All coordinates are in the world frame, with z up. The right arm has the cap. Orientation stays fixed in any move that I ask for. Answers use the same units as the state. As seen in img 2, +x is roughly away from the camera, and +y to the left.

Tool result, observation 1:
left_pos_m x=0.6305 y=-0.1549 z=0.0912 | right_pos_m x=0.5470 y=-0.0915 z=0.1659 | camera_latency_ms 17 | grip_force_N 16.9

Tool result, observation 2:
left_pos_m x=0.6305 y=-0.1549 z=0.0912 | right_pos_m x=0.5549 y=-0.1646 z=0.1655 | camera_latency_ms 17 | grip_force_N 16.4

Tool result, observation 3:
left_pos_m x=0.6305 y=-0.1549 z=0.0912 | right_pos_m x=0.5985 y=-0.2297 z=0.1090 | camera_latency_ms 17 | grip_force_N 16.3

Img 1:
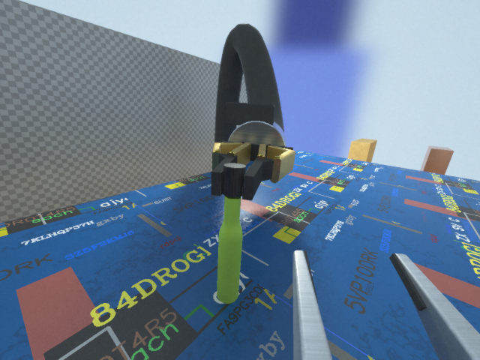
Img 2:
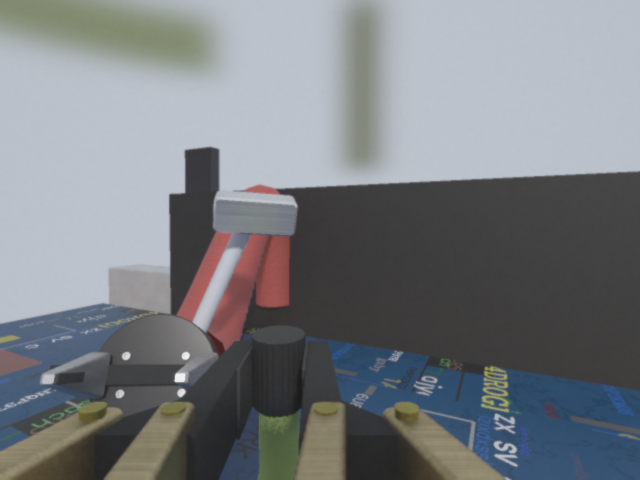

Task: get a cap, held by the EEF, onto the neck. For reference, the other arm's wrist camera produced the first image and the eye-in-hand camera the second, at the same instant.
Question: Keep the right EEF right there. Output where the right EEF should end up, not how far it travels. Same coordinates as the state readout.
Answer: x=0.5985 y=-0.2297 z=0.1090

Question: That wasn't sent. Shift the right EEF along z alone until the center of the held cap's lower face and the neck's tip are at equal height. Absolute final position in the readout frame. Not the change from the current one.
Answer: x=0.5985 y=-0.2297 z=0.1071
